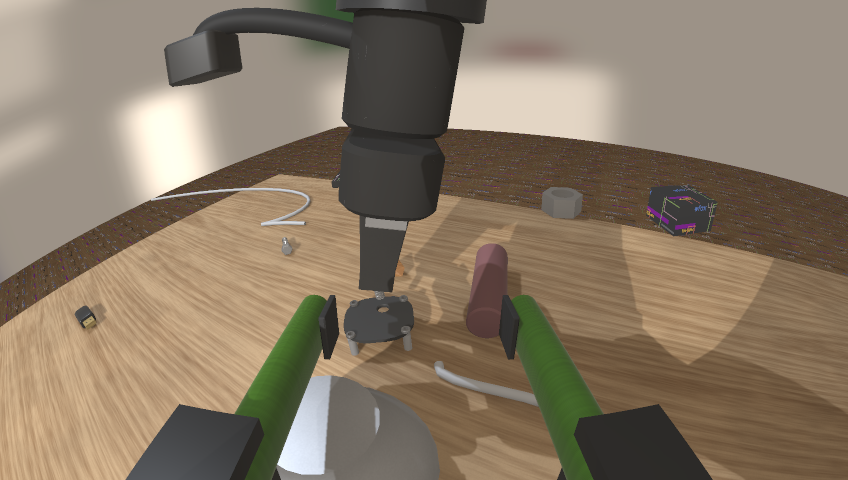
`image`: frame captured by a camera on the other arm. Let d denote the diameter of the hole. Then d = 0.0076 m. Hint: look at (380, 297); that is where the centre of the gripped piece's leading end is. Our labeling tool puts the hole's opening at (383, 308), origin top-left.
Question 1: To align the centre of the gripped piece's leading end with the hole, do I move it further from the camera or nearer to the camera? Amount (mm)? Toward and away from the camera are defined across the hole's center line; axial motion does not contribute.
further, 1 mm

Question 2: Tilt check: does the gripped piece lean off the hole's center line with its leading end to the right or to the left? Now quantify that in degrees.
Hard to tell from this view: probably between 2° left and 30° right. I'd look again from closer, or from another side.

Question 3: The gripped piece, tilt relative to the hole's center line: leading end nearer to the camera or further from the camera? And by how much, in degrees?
Hard to tell from this view: probably between 19° nearer and 13° further. I'd look again from closer, or from another side.

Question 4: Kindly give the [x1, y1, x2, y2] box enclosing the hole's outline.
[377, 304, 388, 311]

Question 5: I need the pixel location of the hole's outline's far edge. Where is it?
(382, 304)

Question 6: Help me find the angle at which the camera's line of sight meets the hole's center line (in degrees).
53°

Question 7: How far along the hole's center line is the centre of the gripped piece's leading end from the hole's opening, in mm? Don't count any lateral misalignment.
9 mm

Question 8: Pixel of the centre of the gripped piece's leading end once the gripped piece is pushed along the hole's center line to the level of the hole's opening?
(382, 308)
